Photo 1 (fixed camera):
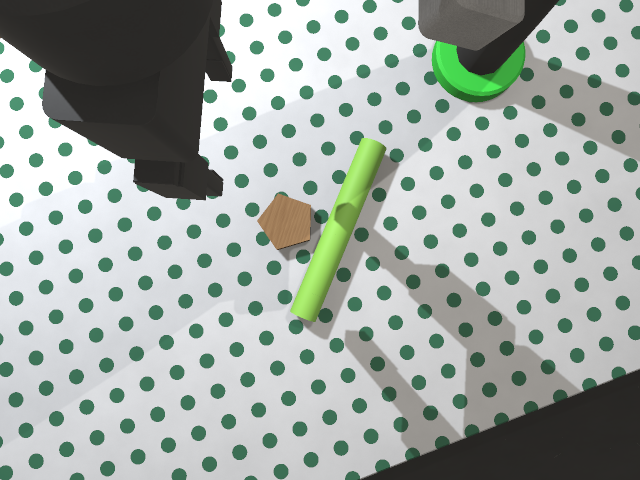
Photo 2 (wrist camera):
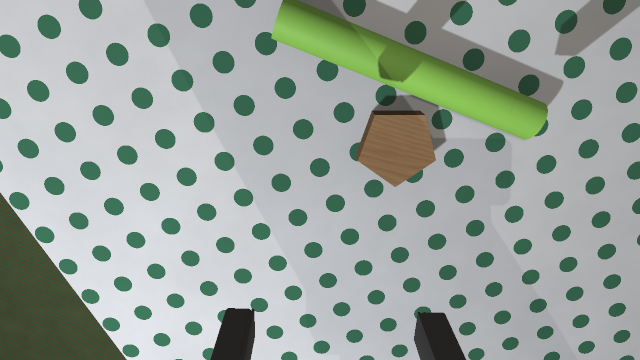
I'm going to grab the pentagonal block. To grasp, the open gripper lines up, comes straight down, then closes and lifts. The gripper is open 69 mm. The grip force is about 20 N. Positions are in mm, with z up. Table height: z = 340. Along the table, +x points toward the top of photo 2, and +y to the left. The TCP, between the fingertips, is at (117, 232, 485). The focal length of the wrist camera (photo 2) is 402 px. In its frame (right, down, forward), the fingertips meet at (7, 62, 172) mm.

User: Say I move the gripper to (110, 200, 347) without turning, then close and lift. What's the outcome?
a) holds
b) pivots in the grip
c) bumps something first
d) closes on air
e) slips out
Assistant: d
